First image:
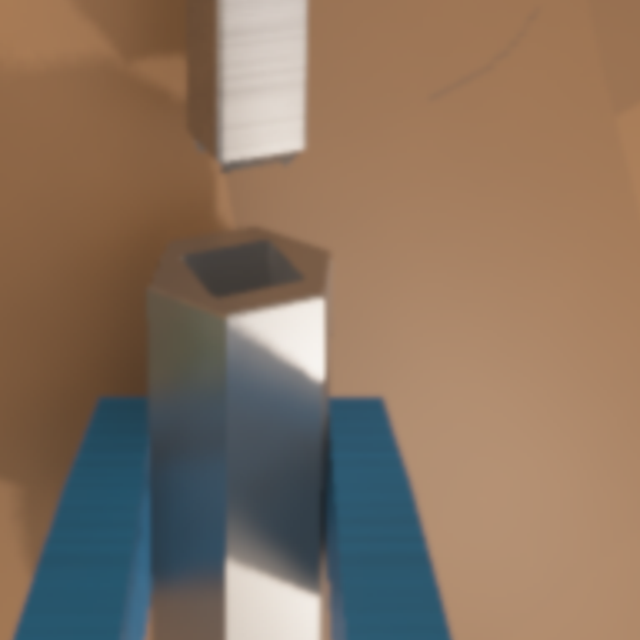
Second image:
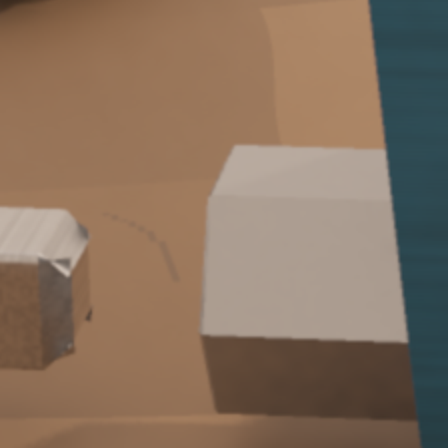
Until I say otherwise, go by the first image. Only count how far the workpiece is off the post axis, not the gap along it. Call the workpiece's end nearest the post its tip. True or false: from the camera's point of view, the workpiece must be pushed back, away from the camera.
True
